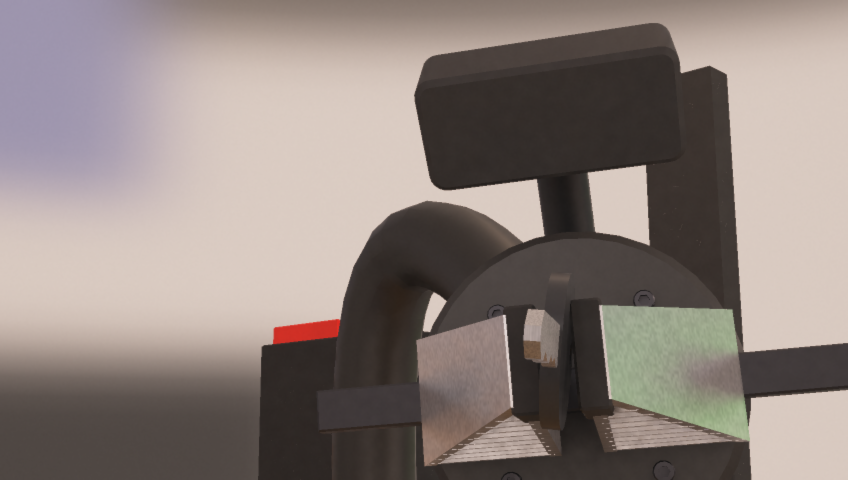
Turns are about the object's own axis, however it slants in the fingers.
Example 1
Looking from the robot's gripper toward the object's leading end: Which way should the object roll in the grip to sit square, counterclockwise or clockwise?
Clockwise
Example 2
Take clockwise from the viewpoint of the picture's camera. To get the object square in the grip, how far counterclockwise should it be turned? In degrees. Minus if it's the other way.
+10
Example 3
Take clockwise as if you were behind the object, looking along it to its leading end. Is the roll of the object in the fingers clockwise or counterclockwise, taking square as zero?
Counterclockwise
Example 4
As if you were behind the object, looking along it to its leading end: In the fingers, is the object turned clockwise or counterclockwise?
Counterclockwise
